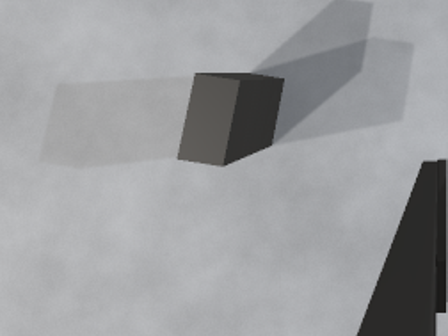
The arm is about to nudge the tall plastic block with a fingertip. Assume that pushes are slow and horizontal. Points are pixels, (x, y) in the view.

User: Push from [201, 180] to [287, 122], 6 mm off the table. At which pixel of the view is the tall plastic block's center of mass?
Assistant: [237, 113]

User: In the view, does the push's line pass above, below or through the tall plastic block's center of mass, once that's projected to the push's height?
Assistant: Below it

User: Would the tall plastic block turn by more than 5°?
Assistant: Yes
